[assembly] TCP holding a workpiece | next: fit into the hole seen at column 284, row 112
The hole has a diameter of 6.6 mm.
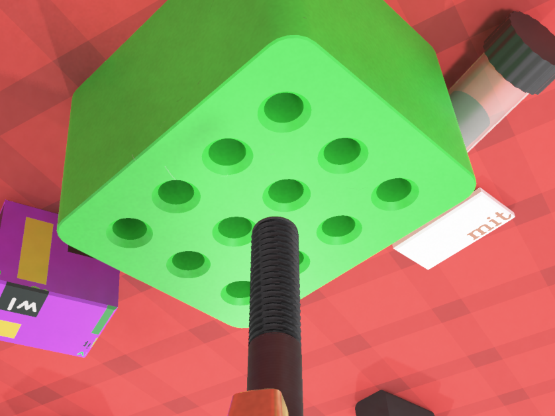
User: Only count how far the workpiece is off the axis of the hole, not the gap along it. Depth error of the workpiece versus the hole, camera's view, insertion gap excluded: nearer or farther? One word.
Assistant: nearer
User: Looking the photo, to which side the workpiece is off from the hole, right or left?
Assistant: Left
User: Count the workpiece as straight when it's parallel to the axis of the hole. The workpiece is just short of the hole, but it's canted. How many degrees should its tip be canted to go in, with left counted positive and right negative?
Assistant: +4°
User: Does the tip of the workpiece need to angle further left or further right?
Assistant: Further left
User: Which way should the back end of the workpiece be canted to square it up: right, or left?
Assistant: It should be canted right.
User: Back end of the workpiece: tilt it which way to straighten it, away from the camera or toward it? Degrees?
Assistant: Away from the camera, 7°
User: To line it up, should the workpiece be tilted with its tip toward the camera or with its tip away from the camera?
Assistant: Tilt it 7° with its tip toward the camera.
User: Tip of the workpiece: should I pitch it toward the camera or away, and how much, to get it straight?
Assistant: Toward, 7°
